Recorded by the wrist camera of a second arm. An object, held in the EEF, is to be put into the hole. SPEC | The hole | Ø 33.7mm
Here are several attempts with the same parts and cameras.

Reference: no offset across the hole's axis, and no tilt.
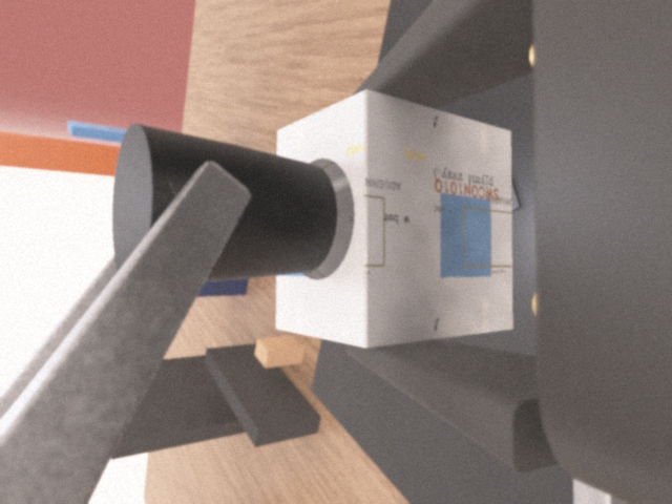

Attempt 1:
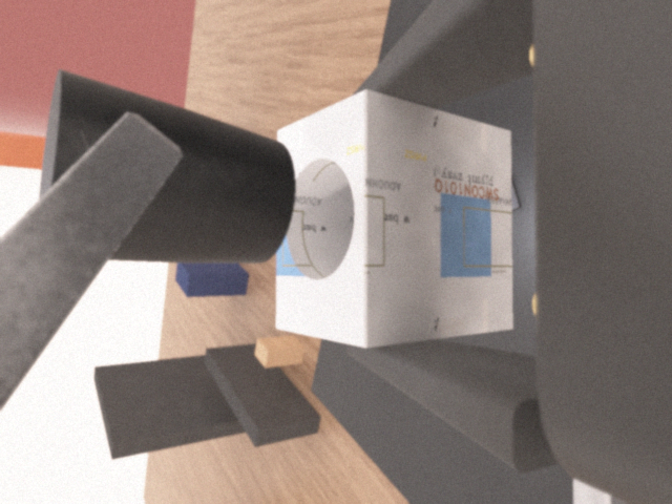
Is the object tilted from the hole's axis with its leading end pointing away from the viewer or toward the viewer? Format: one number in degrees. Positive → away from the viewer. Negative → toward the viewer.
-2
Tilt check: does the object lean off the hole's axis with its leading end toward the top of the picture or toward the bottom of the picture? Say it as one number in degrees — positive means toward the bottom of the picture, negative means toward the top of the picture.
4
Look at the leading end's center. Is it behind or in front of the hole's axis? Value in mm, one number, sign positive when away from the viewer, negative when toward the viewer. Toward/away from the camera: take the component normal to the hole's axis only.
-7
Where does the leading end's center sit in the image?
(264, 202)
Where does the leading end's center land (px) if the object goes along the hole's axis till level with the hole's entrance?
(331, 208)
